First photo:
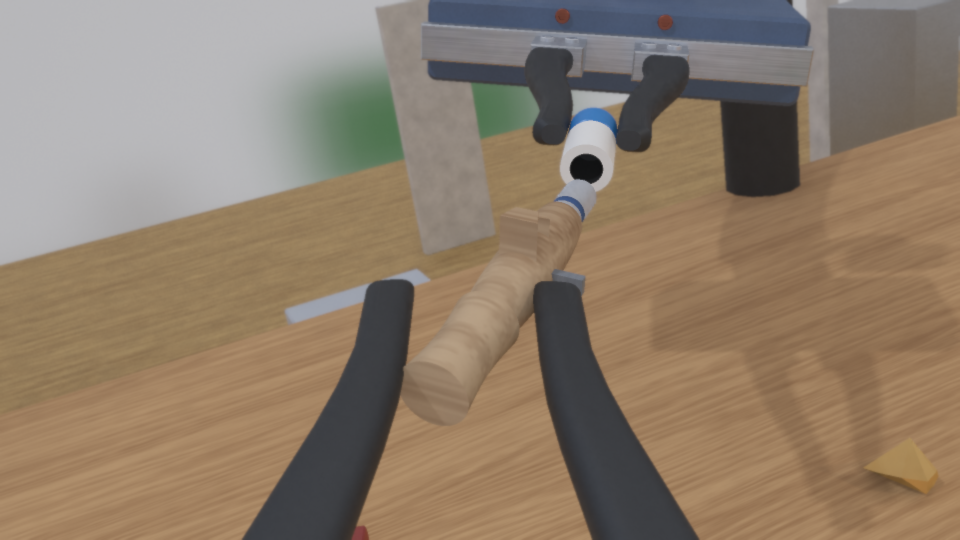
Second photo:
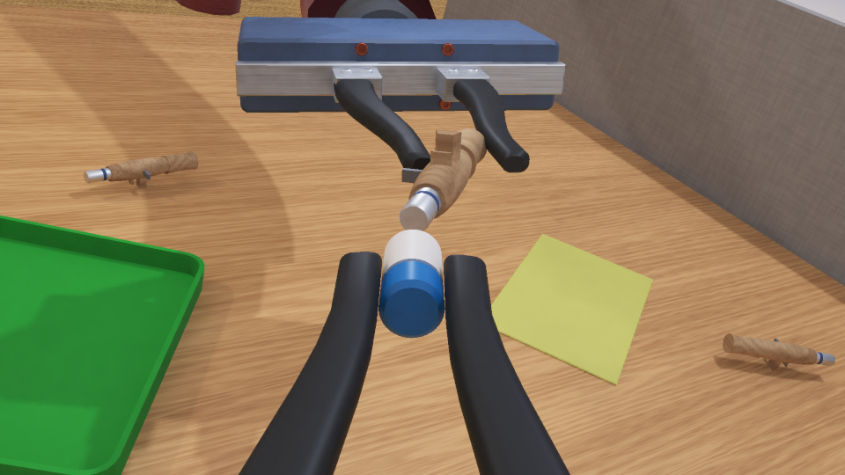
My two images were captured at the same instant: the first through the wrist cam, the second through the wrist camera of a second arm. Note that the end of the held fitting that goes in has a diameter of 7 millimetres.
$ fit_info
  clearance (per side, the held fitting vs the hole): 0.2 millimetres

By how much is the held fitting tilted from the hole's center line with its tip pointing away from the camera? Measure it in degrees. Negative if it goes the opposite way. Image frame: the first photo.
-3

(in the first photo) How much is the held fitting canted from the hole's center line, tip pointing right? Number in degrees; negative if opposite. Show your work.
Tip at [581, 193]
50 mm back along its center line: [483, 326]
If it were straight, that would be at [555, 332]
The difference has a component of 73.1 px left
At about 6.38 px/mm, that's 73.1 / 6.38 = 11.5 mm
Its rear end leans asin(11.5 / 50) = 13° that way, so its tip points right
Answer: 13

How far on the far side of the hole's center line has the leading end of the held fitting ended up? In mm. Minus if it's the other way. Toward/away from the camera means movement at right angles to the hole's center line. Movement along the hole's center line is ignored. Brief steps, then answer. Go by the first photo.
The first photo: tip at [581, 193], hole at [586, 169]
The second photo: tip at [413, 219], hole at [412, 256]
Let g be the gap along the axis, d the offset away from the first photo's camera, and s the offset to the right in the first photo
s ≈ -0.1 mm
In the first photo it looks 5.1 mm out along the axis: 0.41 g + 0.91 d = 5.1
In the second photo it looks 8.0 mm out along the axis: 0.4 g - 0.91 d - 0.07 s = 8.0
Solving: g = 16.2 mm, d = -1.7 mm
Answer: -1.7
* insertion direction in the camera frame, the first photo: [0.17, -0.50, 0.85]
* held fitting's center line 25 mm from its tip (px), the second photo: [437, 187]
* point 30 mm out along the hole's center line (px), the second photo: [414, 205]
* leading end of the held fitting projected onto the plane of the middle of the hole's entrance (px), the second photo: [413, 248]
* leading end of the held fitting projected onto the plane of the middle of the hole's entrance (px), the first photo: [587, 162]
